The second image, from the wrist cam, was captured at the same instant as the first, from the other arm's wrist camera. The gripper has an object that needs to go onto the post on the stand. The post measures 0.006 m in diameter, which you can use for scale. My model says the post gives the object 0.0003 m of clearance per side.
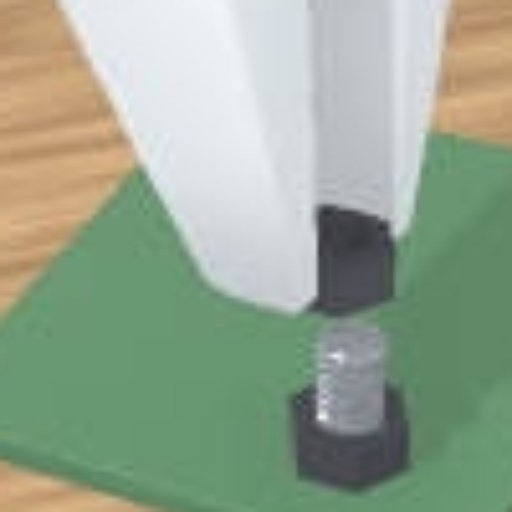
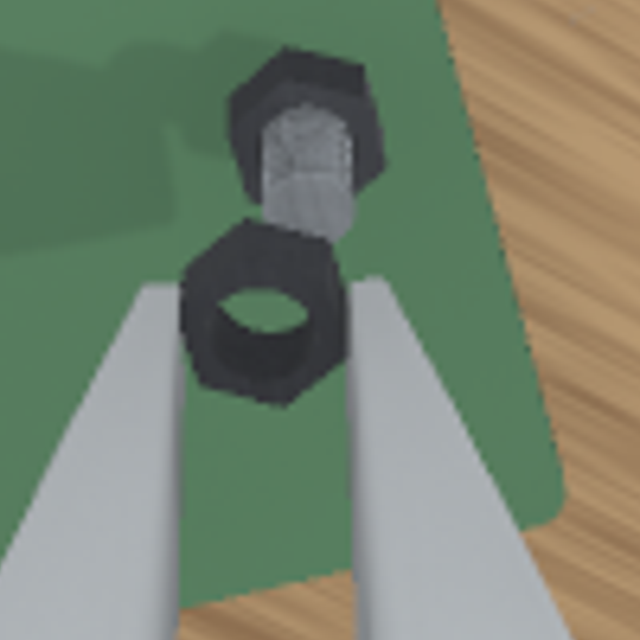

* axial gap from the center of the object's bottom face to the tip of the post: 2.1 mm
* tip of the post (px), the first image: (351, 338)
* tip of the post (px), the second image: (308, 213)
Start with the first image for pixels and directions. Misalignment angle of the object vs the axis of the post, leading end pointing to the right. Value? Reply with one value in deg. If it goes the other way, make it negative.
-1.8
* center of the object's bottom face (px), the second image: (268, 287)
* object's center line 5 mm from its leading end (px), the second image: (261, 334)
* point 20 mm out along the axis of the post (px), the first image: (358, 138)
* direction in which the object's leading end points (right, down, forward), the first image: [0.06, 0.84, 0.54]
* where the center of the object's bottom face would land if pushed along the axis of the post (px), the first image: (330, 306)
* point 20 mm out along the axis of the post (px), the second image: (313, 402)
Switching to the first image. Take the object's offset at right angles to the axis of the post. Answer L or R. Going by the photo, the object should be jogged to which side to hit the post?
R
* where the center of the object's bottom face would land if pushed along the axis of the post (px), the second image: (268, 269)
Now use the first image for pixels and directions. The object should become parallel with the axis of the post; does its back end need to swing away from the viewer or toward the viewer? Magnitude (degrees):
4.4 degrees toward
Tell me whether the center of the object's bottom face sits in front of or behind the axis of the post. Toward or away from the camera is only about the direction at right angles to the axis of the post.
behind
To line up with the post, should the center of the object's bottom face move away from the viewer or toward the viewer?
toward
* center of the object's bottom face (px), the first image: (331, 287)
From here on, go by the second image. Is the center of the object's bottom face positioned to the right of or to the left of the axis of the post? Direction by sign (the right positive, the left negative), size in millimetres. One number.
-2.6
